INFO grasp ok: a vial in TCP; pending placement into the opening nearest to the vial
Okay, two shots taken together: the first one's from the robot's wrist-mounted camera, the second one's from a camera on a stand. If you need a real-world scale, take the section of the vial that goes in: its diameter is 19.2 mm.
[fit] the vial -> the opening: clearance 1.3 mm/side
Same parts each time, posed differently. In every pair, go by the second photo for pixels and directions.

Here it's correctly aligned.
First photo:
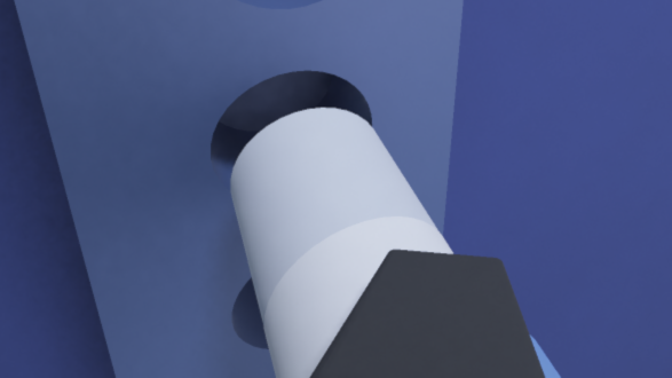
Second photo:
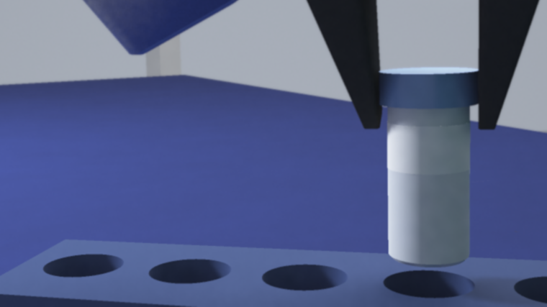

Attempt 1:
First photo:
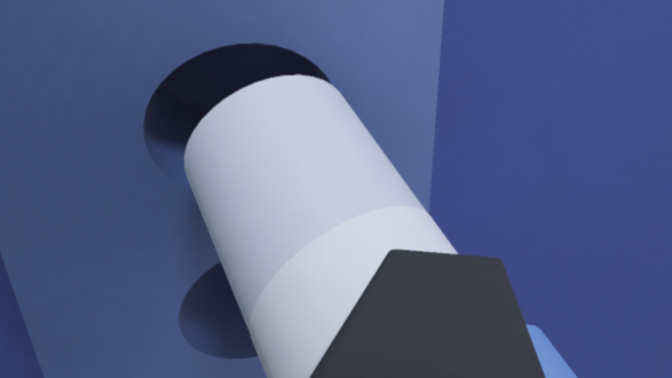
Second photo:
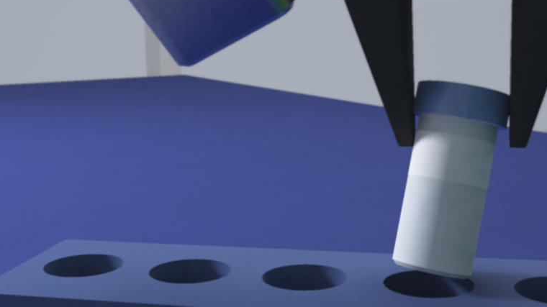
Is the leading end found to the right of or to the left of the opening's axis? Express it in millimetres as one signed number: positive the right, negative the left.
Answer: 1

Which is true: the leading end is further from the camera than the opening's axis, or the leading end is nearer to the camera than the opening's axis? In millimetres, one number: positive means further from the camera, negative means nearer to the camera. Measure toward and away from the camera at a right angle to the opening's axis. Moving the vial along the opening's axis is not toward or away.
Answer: 2

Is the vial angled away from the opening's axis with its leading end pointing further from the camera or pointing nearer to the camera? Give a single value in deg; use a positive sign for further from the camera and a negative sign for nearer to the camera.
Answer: -13

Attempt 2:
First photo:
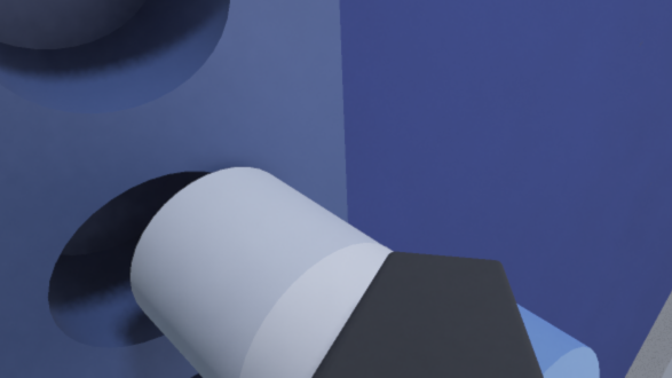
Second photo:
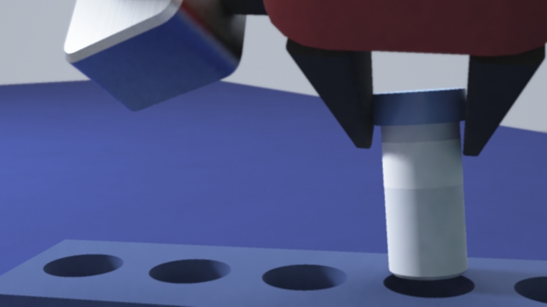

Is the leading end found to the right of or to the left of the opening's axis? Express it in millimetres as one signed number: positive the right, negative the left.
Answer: 0

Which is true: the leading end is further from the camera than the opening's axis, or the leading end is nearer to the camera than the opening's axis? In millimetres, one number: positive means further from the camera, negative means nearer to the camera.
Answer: 5

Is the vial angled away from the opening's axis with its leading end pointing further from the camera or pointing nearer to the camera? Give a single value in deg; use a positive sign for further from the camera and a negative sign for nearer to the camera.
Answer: -4

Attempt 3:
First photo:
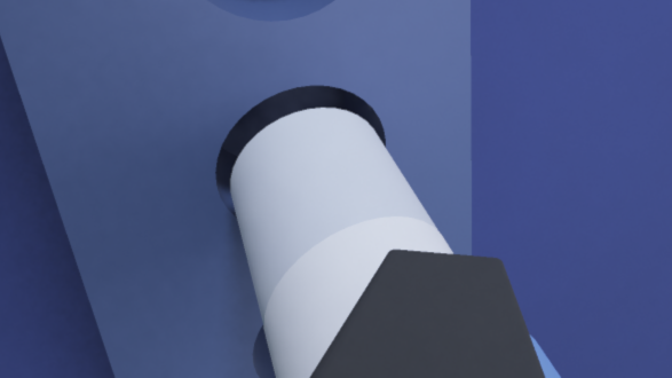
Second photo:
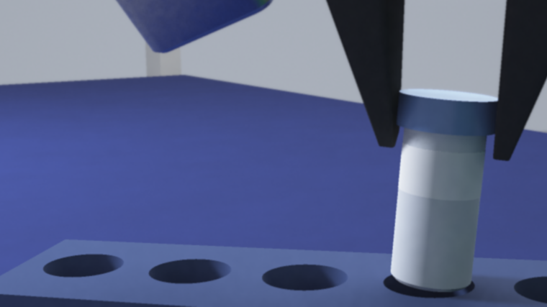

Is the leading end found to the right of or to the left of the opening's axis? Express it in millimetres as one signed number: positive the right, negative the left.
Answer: 0

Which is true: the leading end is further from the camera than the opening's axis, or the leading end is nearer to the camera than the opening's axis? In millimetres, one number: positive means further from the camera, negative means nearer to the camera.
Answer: 0

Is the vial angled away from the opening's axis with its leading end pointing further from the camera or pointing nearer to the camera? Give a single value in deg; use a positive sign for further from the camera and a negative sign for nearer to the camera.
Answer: 0

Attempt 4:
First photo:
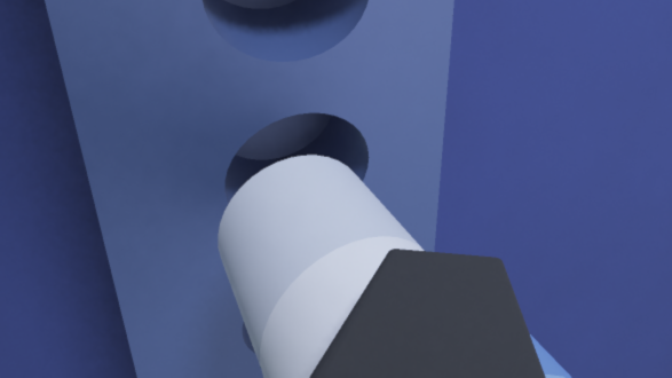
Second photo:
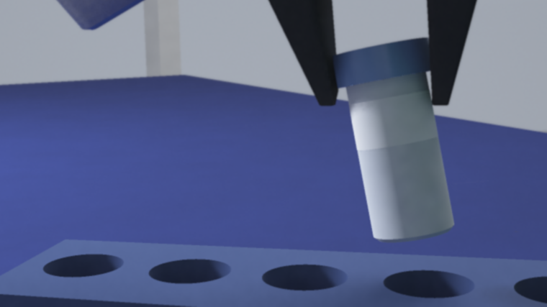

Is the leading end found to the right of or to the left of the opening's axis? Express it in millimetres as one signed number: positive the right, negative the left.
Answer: -3

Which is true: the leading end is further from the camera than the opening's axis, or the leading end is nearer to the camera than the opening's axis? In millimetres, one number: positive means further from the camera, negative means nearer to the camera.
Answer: -4

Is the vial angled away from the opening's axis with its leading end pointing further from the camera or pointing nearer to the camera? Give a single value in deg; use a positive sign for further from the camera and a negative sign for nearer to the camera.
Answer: -5
